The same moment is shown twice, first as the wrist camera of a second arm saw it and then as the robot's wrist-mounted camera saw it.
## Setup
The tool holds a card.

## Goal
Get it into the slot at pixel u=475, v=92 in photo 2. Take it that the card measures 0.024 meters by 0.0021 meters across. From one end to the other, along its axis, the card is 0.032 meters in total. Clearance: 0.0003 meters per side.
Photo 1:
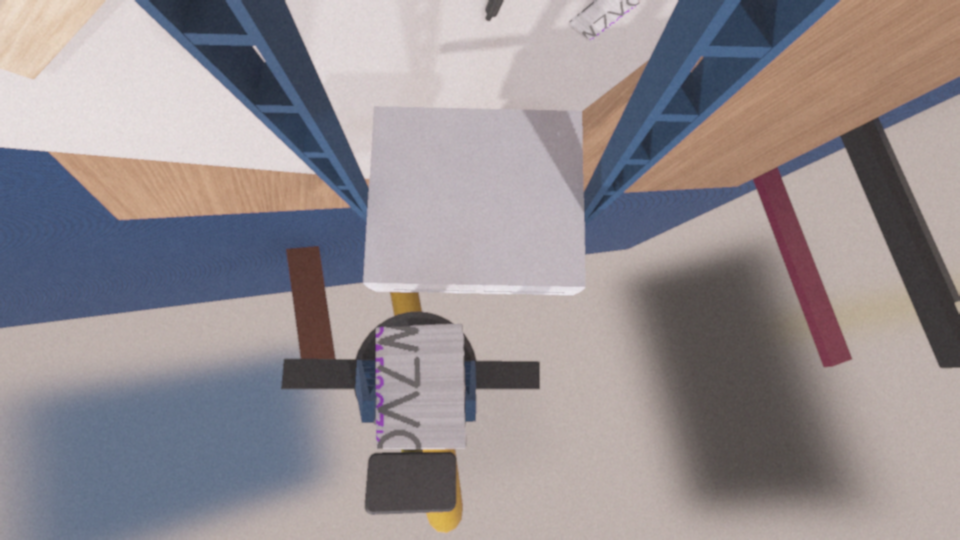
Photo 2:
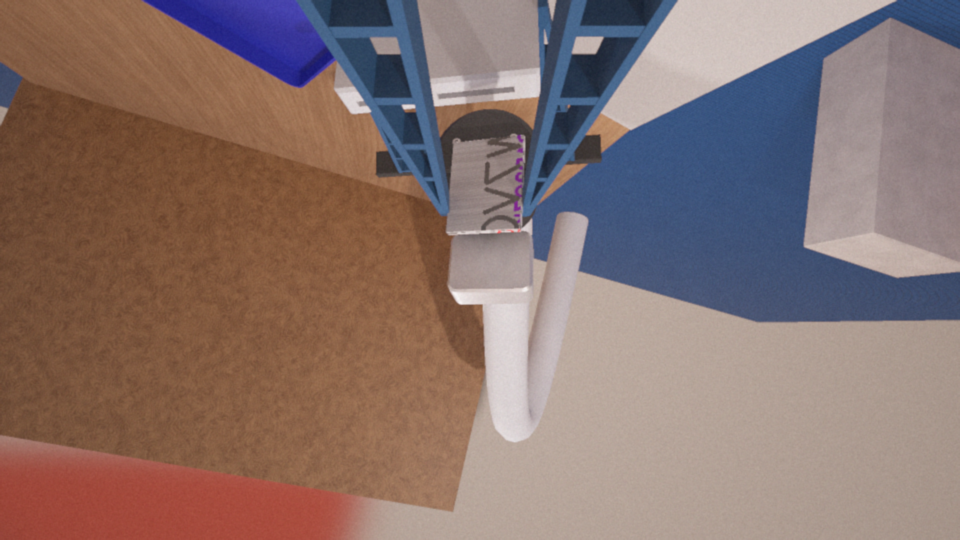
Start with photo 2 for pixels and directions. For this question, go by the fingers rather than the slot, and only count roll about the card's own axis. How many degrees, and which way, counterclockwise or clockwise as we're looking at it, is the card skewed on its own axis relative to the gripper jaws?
17 degrees counterclockwise
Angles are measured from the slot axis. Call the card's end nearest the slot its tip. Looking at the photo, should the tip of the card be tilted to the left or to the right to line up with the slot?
To the left.
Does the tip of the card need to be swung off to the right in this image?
No.
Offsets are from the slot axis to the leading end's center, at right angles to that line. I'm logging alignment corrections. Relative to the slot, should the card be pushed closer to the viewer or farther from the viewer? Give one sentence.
It should be pushed closer to the viewer.
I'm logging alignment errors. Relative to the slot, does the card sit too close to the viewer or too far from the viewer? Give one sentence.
It sits too far from the viewer.
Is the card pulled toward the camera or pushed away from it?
pushed
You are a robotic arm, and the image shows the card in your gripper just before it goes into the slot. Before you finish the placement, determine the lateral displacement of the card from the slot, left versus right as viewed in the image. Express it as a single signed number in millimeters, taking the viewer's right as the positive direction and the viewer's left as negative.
+4 mm
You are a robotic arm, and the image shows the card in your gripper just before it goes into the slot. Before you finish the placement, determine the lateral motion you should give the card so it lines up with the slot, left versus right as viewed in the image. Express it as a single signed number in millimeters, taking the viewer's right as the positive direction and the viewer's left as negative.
-4 mm
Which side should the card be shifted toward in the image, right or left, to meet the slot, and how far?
Left, 4 mm
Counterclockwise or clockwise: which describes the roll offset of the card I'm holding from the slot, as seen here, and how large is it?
Counterclockwise, 9°.
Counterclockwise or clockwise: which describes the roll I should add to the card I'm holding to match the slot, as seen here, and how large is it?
Clockwise, 9°.
